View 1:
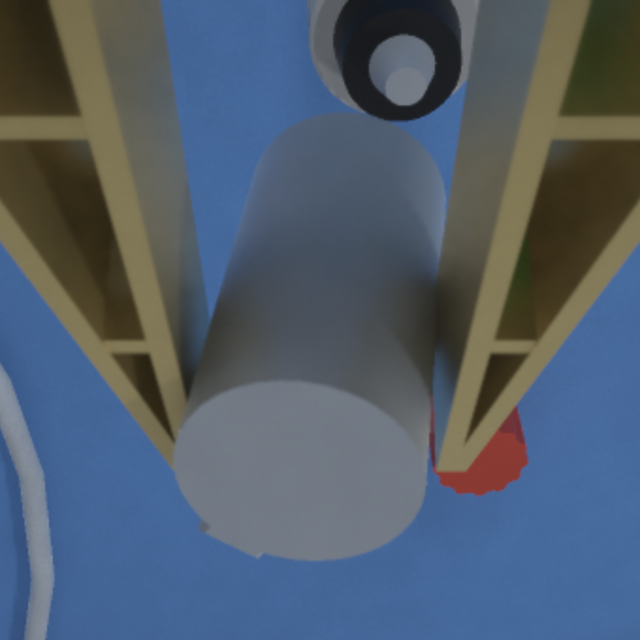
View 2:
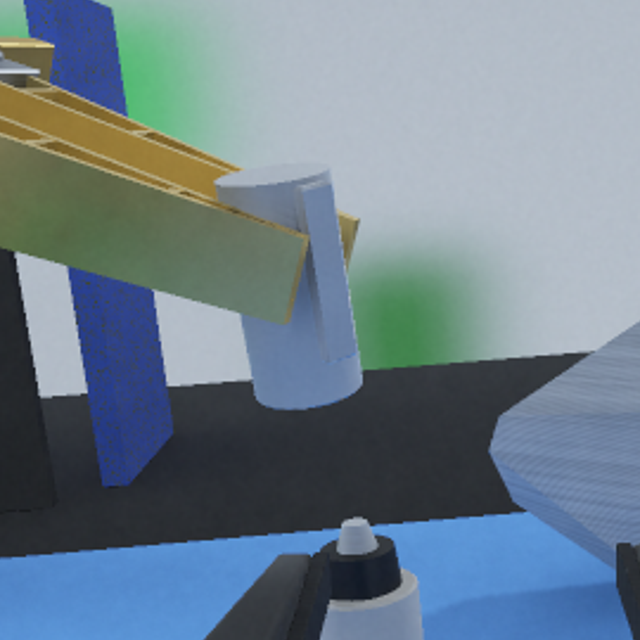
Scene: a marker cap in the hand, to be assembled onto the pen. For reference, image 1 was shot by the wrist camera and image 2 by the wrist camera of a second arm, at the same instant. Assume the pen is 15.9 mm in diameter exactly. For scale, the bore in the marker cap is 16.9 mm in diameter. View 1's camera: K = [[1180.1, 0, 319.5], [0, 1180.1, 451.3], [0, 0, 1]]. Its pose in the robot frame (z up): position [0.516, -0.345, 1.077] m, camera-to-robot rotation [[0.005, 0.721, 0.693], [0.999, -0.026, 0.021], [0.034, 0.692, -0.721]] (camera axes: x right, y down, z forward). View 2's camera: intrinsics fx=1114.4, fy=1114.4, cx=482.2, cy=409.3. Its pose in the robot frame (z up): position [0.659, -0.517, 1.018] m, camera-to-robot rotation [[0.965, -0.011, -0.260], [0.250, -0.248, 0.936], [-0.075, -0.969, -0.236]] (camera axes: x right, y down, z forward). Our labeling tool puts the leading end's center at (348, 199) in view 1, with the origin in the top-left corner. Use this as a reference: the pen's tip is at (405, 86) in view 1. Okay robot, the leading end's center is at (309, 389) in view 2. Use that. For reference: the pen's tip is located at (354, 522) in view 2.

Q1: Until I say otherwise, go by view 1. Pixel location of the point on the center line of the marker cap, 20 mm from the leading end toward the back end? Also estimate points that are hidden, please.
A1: (325, 326)

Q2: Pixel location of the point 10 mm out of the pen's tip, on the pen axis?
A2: (413, 129)

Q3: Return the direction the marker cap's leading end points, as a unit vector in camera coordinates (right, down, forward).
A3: [0.11, -0.69, 0.71]

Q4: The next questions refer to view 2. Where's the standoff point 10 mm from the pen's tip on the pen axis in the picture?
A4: (349, 471)

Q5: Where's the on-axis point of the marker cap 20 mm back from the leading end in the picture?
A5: (291, 280)

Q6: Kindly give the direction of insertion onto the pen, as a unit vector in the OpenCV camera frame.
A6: [0.07, 0.97, 0.24]

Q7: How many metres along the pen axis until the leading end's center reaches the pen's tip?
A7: 0.0278 m

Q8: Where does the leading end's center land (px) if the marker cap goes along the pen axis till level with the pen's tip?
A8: (326, 537)

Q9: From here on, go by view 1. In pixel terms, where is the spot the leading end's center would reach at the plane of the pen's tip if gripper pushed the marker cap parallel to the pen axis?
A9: (335, 69)

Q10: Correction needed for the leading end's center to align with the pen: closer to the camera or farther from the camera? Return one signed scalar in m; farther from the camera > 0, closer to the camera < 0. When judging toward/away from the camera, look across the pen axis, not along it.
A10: 0.0036

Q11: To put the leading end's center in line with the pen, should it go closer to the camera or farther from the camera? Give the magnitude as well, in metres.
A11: 0.0036 m farther

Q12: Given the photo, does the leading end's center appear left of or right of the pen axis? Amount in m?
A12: 0.0077 m left

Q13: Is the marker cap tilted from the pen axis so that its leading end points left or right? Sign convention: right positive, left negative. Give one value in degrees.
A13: 8

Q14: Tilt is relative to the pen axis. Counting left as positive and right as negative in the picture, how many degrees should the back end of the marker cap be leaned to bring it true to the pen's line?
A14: -8°
